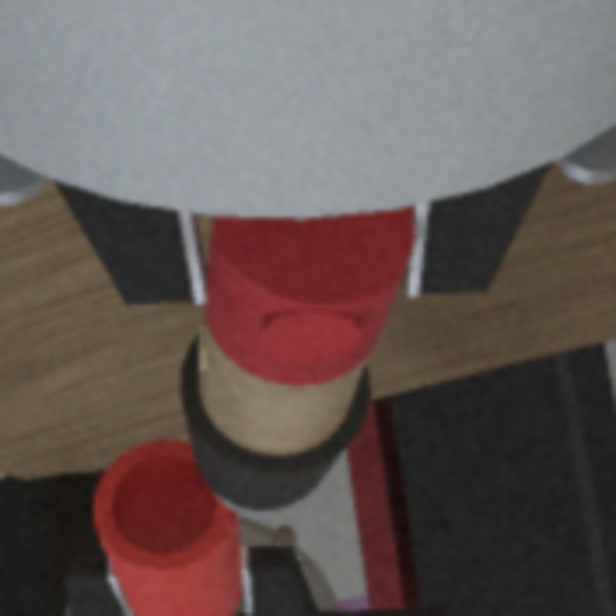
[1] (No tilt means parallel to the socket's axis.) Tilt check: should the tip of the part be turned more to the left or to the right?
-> right
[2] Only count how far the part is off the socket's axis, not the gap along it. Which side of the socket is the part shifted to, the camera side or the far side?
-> The far side, 0.9 mm.
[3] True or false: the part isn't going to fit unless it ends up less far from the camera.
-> True
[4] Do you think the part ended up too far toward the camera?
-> No
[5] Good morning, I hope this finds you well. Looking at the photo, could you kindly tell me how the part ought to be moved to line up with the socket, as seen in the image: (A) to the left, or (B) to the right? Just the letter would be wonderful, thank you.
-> A
